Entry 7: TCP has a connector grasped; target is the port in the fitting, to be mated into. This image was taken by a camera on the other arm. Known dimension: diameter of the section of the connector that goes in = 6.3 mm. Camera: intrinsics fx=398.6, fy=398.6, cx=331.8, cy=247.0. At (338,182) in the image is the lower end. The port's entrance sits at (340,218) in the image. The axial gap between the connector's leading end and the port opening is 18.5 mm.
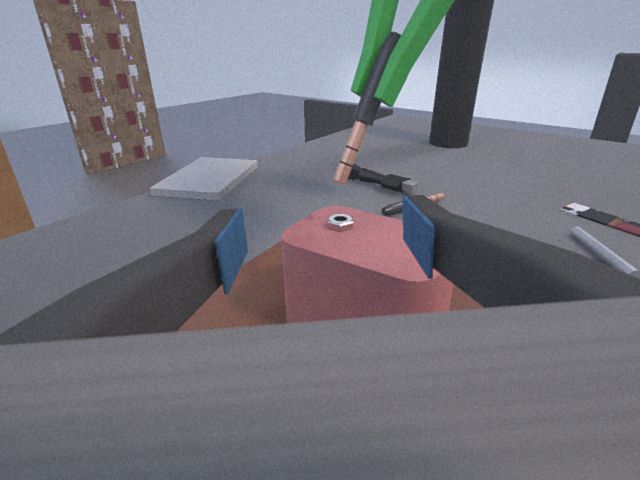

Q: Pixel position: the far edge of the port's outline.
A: (340,215)

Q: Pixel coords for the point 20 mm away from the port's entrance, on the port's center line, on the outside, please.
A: (341,180)

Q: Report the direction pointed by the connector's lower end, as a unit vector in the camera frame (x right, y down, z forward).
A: [-0.36, 0.91, 0.20]

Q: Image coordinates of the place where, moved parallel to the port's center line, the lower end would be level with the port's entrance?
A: (338,218)

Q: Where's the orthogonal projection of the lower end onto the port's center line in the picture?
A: (341,183)

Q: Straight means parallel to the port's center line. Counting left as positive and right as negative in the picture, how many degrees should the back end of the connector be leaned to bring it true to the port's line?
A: 21°

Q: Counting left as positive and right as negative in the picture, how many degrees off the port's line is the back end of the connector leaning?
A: -21°

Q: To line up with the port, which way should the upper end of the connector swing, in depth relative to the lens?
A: Toward the lens
